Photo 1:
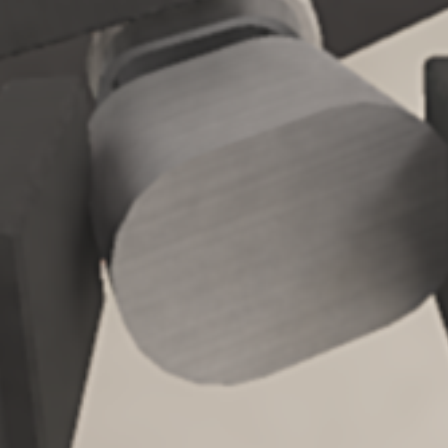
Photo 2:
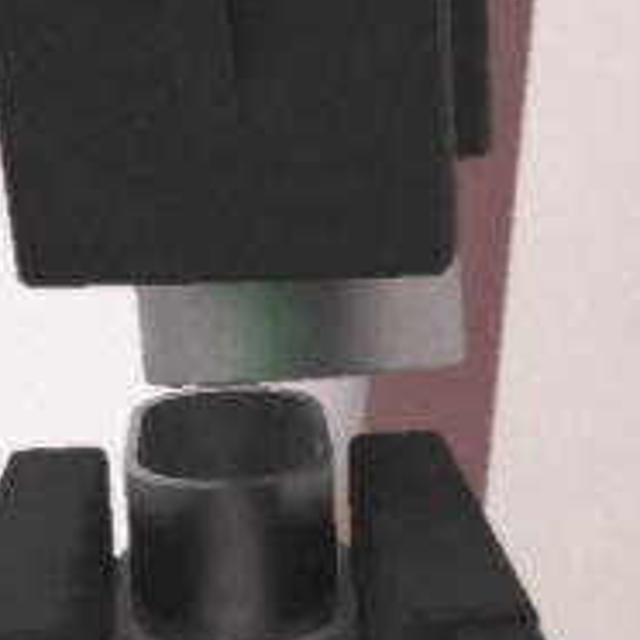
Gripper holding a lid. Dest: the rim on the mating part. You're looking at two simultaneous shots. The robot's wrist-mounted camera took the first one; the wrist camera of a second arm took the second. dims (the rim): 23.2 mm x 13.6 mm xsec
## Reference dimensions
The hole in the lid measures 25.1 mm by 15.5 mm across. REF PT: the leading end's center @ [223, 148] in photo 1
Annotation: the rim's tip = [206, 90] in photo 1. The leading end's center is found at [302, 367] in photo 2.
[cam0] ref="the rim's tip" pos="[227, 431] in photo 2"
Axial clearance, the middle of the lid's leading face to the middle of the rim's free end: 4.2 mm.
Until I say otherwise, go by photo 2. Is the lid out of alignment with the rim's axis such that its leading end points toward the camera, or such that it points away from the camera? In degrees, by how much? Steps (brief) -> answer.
If it were straight, the lid would be seen about 75° from end-on
It's seen about 87° from end-on
Its back end leans 87 - 75 = 12° away from the camera, so its leading end points toward the camera
Final answer: toward, 12 degrees

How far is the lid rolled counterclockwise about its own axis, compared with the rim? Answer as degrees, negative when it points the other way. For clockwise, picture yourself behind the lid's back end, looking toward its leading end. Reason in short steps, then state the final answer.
Across its leading end, its midline runs from [149, 380] to [453, 354]
Matched to the rim, that would run from [149, 380] to [452, 354]
So it's rolled about 1° clockwise
Final answer: -1

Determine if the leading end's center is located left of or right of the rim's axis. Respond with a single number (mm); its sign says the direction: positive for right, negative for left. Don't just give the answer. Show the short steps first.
Leading end at [302, 367], rim at [227, 431]
Gap along the axis ≈ 4.2 mm
Pushed straight on, it lands at [304, 426]
Its miss has a component of 76.3 px right
Scale that way ≈ 14.79 px/mm
Offset = 76.3 / 14.79 = 5.2 mm
Final answer: 5.2

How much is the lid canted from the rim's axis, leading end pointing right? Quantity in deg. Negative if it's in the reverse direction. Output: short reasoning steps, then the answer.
Leading end at [302, 367]
10 mm back along its center line: [289, 217]
If it were straight, that would be at [297, 218]
The difference has a component of 7.3 px left
At about 15.24 px/mm, that's 7.3 / 15.24 = 0.5 mm
Its back end leans asin(0.5 / 10) = 3° that way, so its leading end points right
Final answer: 3

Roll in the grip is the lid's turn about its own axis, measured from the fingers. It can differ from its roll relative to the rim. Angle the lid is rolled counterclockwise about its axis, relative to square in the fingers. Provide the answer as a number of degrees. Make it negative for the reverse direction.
13
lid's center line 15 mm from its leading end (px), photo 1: [257, 193]
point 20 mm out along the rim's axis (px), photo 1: [209, 165]
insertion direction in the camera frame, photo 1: [-0.13, -0.31, 0.94]
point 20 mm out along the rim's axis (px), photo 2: [213, 129]
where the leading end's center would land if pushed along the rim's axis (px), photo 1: [222, 133]

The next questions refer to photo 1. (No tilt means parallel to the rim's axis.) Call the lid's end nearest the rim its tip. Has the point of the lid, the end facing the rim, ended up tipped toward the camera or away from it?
Away from it

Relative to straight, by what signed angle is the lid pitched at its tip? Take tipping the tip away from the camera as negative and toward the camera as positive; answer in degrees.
-5°
